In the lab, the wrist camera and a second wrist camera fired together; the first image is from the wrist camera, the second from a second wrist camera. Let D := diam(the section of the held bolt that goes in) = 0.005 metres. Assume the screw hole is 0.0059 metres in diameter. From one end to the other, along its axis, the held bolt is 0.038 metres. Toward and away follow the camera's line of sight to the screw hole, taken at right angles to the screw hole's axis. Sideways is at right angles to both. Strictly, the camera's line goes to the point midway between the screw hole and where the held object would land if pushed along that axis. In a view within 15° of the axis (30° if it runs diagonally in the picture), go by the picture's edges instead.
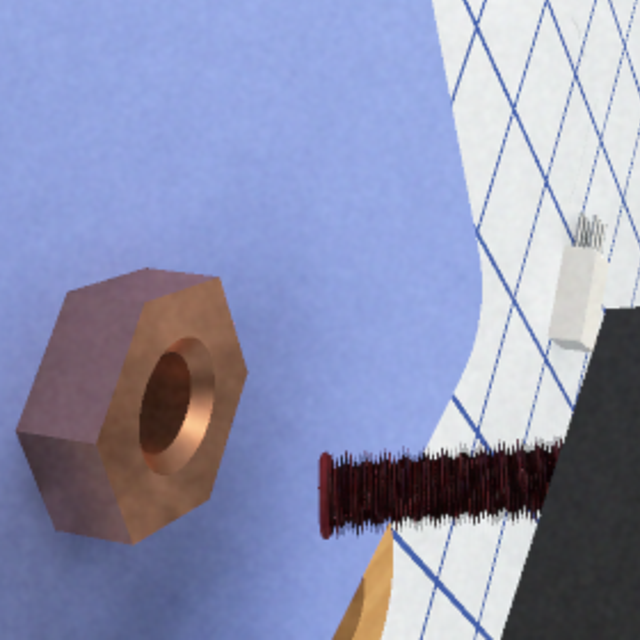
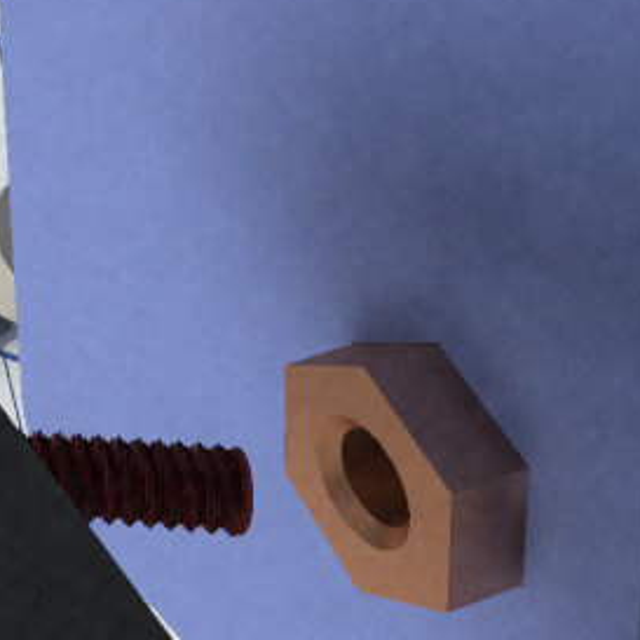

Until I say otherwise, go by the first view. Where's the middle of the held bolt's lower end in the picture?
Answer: x=321, y=495
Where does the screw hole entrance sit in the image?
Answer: x=178, y=405
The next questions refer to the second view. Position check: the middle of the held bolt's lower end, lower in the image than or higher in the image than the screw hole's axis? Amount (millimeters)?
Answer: Higher, 1.5 mm
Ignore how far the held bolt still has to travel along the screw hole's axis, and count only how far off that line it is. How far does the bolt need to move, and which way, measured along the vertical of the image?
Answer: 1.5 mm toward the bottom
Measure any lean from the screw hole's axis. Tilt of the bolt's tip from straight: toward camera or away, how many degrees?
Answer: Toward, 12°
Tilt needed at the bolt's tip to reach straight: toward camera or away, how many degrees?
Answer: Away, 12°
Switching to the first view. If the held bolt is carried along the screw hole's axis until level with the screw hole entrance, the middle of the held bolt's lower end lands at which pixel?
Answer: x=179, y=471
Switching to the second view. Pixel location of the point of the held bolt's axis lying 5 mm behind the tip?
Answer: x=151, y=483
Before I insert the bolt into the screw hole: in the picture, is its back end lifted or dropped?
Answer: Lifted
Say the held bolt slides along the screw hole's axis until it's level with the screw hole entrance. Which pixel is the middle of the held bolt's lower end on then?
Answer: x=382, y=444
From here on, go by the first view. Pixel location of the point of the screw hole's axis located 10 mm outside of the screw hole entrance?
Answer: x=328, y=428
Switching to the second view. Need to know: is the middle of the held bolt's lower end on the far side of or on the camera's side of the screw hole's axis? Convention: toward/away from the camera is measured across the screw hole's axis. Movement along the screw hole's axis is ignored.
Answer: Camera's side
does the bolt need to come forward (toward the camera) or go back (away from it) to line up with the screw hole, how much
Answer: back, 3.8 mm
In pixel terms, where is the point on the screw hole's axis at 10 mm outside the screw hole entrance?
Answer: x=217, y=530
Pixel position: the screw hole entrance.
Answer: x=360, y=482
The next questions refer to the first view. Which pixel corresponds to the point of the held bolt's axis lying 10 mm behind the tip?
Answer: x=493, y=483
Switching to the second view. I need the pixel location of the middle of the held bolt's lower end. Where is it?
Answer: x=242, y=491
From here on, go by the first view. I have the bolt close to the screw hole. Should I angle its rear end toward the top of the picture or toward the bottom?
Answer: Bottom
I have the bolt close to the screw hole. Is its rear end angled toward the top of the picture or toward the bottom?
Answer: Top
